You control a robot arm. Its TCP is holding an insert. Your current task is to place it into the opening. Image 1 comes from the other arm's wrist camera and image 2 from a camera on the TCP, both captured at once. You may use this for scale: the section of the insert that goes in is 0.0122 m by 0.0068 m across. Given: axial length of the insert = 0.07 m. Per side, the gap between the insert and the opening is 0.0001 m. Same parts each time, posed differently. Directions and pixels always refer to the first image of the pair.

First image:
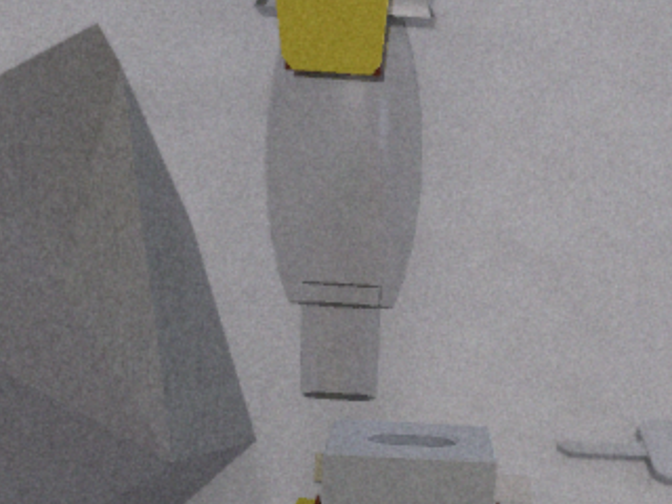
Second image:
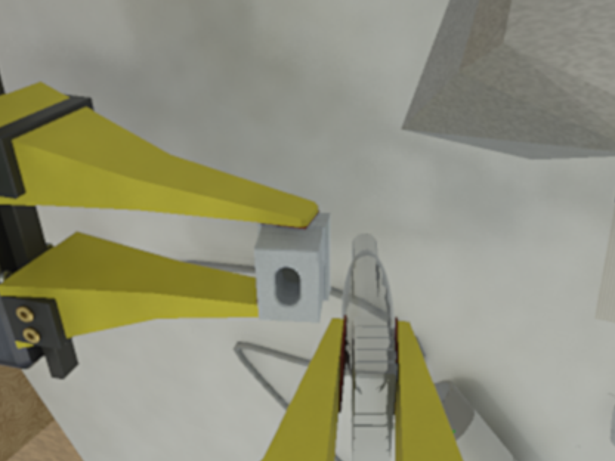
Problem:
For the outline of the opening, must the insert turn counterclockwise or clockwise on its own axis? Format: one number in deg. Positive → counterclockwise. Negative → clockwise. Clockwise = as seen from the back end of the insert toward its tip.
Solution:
0
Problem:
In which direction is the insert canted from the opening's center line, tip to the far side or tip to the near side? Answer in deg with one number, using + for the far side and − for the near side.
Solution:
-3
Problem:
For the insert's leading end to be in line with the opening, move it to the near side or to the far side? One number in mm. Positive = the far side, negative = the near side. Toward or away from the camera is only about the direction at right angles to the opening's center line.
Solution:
-21.6
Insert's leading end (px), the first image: (338, 396)

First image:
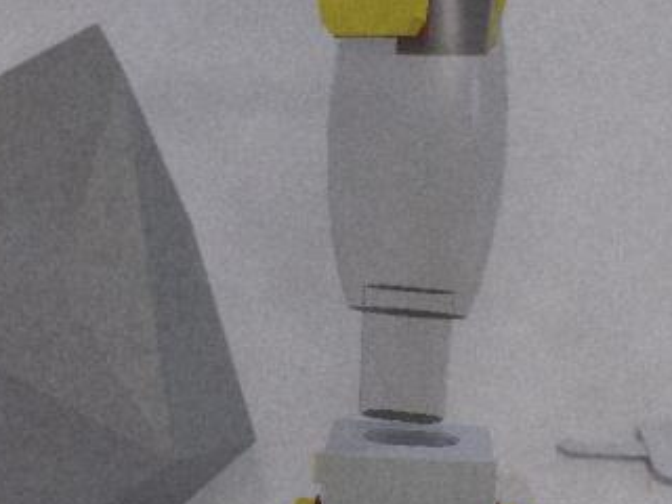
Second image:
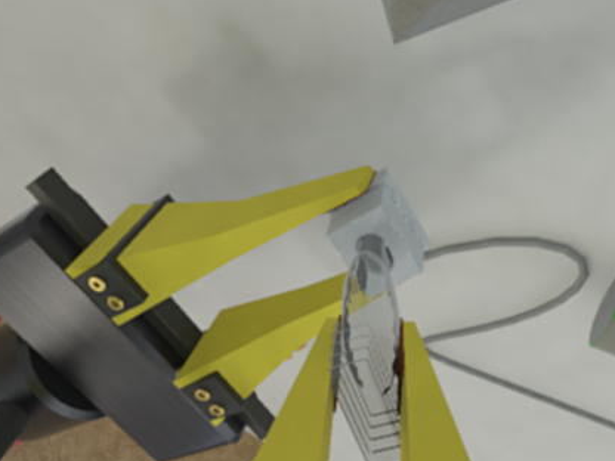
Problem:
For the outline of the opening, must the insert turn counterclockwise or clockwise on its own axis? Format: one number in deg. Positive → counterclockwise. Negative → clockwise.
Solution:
13
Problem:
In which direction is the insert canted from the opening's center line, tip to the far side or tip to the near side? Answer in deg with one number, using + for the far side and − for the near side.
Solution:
-2
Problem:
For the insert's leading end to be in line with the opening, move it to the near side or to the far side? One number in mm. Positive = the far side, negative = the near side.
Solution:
-0.7
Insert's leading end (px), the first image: (402, 416)

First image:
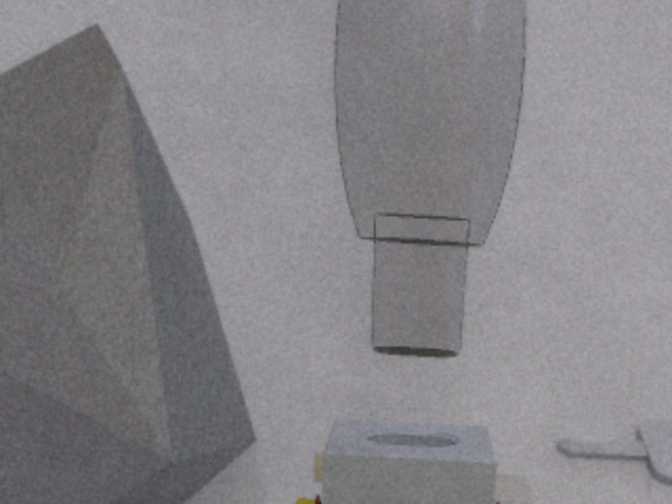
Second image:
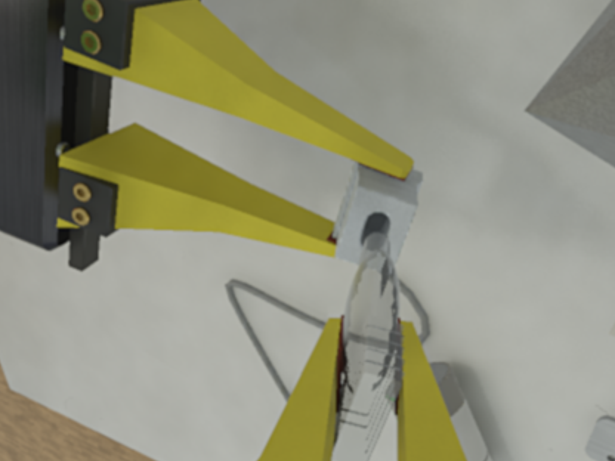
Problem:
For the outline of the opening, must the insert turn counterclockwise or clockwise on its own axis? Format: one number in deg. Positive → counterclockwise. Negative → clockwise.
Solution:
0
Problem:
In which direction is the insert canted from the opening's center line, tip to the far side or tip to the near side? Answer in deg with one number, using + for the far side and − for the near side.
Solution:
0
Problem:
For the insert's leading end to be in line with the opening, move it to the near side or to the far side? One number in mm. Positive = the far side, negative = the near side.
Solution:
0.0
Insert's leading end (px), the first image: (415, 351)

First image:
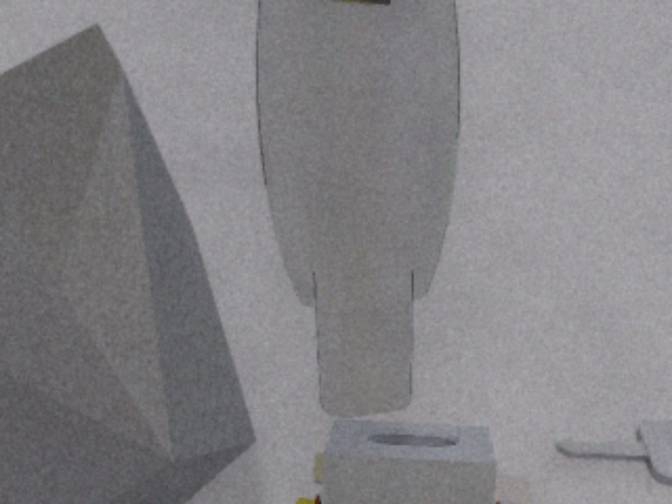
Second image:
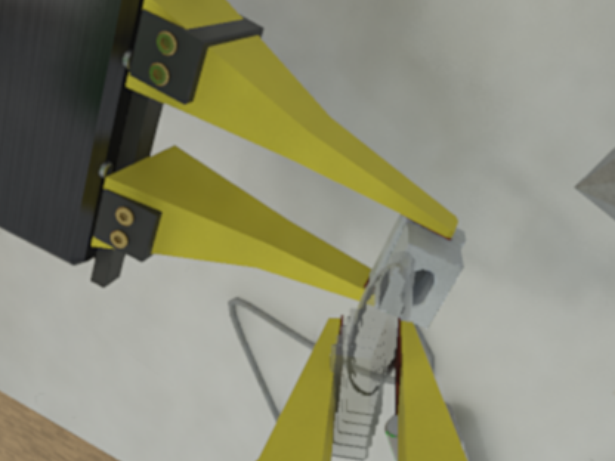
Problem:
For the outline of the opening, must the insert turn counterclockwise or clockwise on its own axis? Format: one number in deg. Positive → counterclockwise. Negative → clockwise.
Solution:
-22
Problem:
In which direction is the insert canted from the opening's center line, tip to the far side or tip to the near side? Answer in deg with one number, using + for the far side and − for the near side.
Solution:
11
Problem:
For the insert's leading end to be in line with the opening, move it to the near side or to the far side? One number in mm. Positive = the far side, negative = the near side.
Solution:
8.0
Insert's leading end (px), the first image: (366, 404)
